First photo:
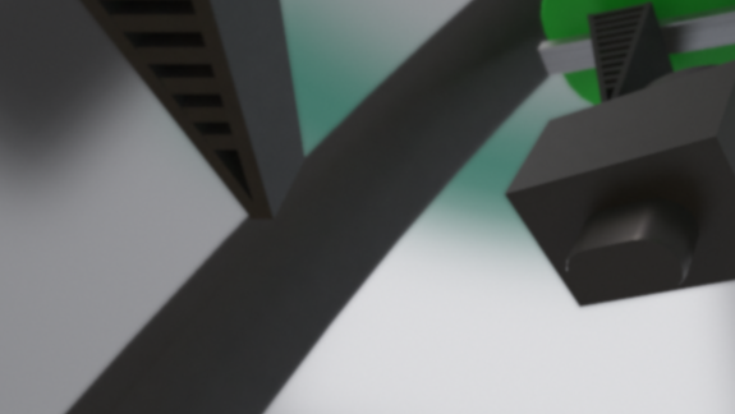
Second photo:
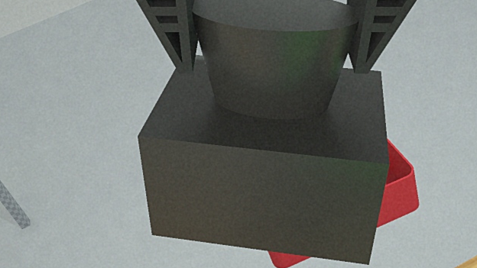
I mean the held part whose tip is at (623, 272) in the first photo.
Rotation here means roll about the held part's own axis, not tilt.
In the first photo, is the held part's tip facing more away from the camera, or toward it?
Toward
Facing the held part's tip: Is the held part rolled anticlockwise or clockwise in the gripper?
Anticlockwise
